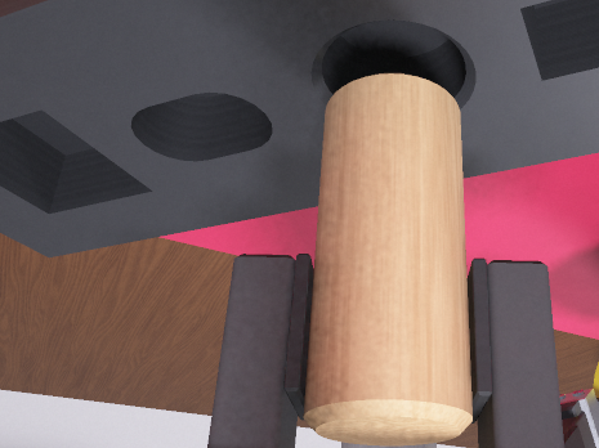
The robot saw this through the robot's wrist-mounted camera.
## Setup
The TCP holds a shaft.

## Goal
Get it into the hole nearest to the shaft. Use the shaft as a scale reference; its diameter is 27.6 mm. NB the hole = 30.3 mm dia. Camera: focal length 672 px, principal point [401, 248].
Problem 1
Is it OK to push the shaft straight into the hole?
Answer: Yes. It's lined up and straight, so guide it straight in.
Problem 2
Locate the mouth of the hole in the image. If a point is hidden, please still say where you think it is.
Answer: [393, 81]
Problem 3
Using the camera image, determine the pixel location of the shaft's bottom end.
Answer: [392, 111]
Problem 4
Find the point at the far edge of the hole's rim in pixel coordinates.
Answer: [392, 125]
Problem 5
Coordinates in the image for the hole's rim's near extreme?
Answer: [395, 28]
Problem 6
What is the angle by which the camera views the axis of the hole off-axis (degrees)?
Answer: 50 degrees
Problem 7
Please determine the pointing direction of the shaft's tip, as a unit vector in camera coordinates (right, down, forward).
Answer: [0.01, -0.89, 0.45]
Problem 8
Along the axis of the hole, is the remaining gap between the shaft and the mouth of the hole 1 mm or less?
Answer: no
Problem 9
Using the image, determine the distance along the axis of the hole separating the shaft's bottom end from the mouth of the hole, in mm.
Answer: 7.1 mm
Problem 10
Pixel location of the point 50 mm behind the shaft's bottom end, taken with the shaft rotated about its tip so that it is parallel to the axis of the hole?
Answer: [386, 344]
